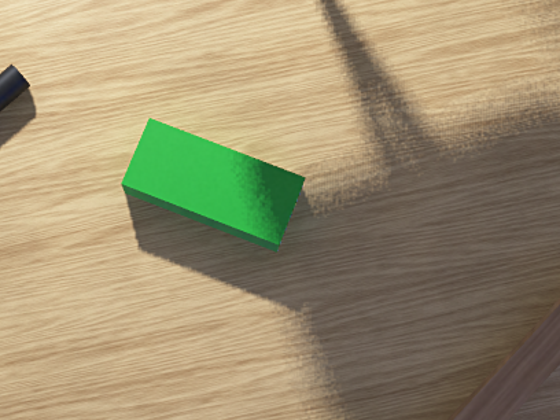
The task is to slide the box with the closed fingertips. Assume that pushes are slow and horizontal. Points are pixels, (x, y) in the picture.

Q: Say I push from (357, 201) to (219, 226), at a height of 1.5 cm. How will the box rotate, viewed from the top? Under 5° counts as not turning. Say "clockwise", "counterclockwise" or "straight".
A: clockwise
